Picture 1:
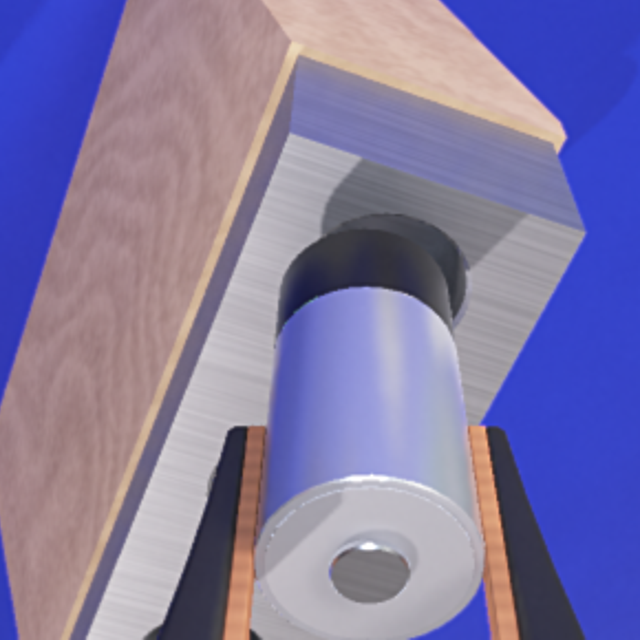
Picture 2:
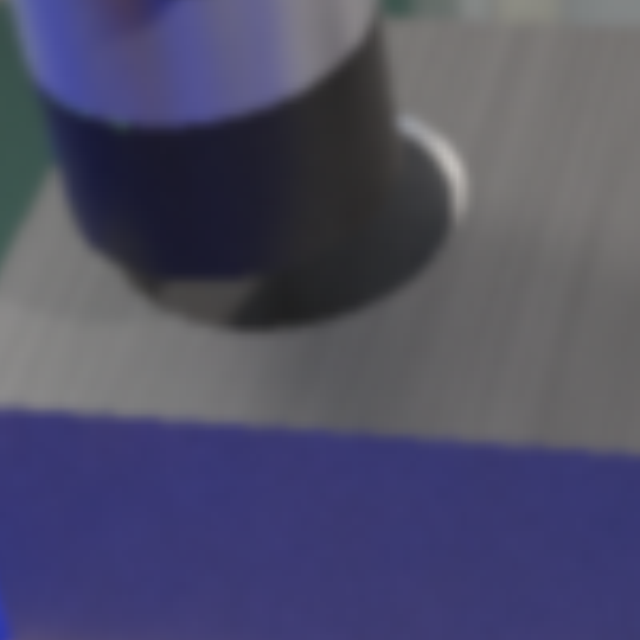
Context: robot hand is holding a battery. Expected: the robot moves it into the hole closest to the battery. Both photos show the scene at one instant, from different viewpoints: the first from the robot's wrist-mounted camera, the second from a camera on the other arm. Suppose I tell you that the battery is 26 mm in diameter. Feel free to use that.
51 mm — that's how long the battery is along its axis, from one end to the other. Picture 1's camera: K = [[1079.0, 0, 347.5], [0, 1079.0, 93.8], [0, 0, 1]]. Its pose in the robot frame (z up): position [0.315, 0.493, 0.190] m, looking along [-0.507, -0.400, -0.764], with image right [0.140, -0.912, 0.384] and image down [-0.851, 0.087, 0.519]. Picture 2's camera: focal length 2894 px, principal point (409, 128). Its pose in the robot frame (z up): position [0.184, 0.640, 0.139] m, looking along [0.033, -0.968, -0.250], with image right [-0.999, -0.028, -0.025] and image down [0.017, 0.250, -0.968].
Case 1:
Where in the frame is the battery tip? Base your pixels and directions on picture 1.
(363, 299)
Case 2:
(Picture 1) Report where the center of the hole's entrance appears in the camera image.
(384, 288)
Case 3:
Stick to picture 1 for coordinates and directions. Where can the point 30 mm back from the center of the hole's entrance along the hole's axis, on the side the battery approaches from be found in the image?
(391, 418)
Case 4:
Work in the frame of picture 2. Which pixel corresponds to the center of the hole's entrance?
(287, 210)
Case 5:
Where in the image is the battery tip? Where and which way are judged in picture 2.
(236, 173)
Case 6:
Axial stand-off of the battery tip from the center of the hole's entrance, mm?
7 mm
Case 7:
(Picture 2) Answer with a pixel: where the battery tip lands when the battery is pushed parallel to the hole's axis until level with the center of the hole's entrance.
(251, 245)
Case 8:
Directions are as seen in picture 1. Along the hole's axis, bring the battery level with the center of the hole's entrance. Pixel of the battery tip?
(362, 272)
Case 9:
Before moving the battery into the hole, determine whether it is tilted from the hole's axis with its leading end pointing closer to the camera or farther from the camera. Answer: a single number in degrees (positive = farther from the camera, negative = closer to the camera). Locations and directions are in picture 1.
0
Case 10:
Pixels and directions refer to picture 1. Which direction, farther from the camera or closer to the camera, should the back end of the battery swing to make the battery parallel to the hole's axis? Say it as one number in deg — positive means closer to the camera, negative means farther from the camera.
0
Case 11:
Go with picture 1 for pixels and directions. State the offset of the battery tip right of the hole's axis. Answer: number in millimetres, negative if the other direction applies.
-3
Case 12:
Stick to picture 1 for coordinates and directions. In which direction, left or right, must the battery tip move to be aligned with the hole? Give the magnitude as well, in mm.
right, 3 mm
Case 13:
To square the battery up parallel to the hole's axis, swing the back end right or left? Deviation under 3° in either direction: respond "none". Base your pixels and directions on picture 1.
none
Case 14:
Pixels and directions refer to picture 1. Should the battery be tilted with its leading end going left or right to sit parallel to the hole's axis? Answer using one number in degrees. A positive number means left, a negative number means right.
0
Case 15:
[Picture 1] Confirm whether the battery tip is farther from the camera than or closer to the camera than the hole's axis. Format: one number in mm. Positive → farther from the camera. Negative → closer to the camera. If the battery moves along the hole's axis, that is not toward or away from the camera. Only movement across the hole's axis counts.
-3
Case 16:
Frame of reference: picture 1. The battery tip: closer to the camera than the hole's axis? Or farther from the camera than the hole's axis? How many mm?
closer, 3 mm
